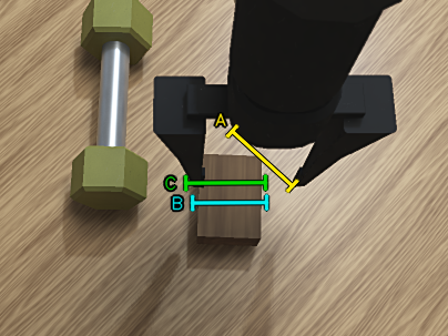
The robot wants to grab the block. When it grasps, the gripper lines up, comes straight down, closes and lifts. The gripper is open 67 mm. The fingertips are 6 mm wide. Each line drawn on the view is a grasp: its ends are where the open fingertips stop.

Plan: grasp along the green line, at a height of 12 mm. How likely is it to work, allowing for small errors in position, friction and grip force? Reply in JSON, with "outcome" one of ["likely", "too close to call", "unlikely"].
{"outcome": "likely"}
